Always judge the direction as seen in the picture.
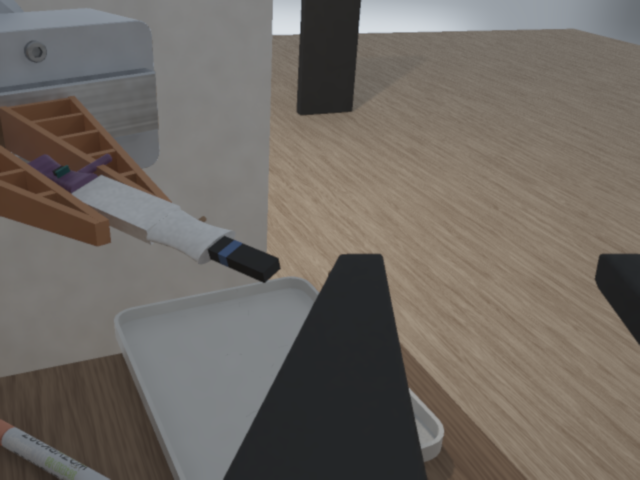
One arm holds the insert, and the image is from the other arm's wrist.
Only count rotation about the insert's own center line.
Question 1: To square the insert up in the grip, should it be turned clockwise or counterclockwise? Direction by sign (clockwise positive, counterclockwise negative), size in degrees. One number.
15
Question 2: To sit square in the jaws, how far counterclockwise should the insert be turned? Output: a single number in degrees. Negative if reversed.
-15
